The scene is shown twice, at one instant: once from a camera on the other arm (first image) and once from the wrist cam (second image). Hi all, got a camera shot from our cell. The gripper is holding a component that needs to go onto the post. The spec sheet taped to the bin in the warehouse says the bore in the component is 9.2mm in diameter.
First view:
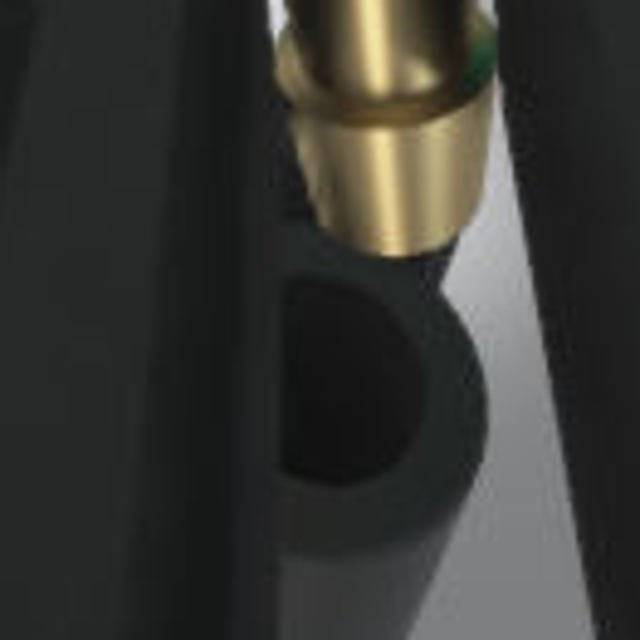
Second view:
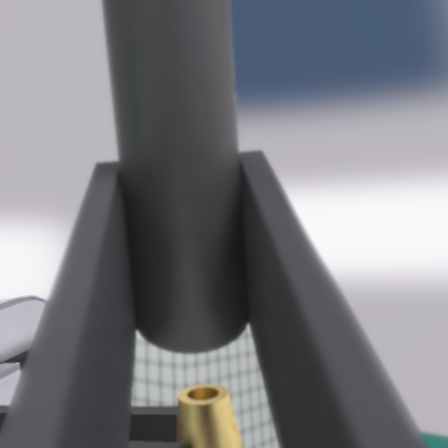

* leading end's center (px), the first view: [321, 375]
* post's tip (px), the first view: [397, 188]
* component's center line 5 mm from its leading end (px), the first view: [297, 444]
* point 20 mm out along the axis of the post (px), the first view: [429, 570]
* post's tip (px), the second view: [203, 393]
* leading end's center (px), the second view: [191, 318]
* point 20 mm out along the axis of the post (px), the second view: [185, 241]
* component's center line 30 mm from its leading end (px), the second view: [173, 93]
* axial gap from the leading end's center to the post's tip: 10.9 mm
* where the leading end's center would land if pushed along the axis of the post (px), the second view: [202, 407]
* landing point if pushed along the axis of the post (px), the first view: [300, 164]
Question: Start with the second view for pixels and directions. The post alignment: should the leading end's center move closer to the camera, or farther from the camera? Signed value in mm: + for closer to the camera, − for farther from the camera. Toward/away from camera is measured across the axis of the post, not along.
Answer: -4.2
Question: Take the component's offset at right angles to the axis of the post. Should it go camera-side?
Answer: No.
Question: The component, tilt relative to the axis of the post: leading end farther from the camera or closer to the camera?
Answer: farther
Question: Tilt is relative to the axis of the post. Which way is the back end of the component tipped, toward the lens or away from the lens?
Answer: Toward the lens
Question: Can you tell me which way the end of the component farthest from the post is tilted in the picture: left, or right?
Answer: Right
